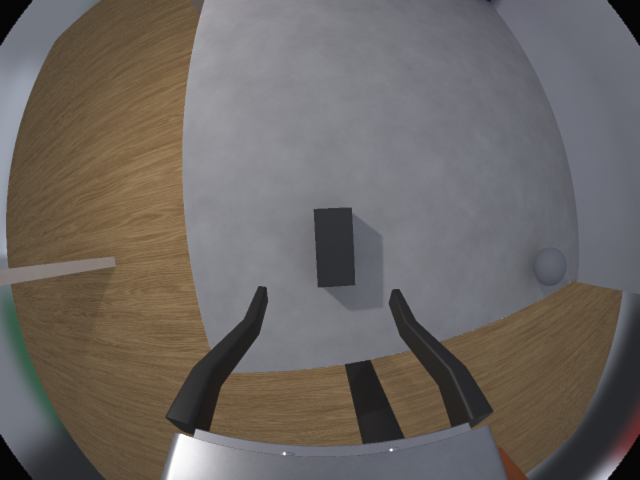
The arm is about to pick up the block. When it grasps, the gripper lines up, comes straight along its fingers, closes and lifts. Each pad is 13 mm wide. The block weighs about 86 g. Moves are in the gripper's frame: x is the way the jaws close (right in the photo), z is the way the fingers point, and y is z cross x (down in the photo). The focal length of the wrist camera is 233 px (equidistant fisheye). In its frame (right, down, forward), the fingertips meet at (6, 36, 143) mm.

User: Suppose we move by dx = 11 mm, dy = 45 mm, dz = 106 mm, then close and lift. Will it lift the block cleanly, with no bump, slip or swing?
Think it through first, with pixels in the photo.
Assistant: Open fingertips: (298, 265) and (368, 267)
Their height above the table: 24 mm
Way in: clear.
The fingers overlap it by 5 mm from their tips.
Width at the pads: 42 mm
Once gripped, the pads press on it about 5° from head-on.
Weight: about 86 g
Center of mass: (333, 247)
The pads can hold that.
Answer: Yes.
